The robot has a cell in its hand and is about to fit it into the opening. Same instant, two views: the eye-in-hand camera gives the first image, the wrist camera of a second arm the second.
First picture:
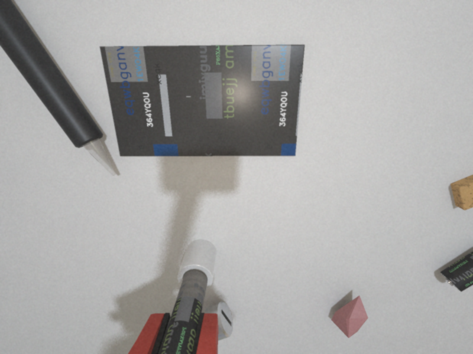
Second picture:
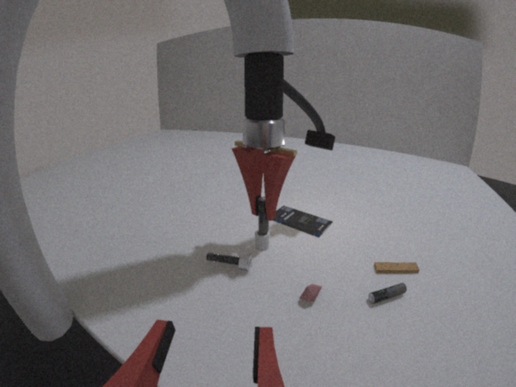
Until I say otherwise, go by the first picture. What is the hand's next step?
Shift the cell 2.3 mm to the far side. Then push it straight in.
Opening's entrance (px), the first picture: [195, 279]
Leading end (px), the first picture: [195, 280]
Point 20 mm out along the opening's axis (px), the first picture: [187, 309]
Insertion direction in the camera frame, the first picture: [0.01, -0.33, 0.94]
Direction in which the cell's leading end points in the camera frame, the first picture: [0.03, -0.33, 0.94]
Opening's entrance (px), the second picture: [262, 232]
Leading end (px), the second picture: [263, 230]
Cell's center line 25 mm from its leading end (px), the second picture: [263, 215]
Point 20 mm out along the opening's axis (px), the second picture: [262, 220]
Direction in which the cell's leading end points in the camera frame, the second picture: [0.01, 0.92, 0.39]
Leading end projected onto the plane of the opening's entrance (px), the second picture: [263, 232]
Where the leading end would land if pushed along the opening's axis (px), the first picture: [196, 276]
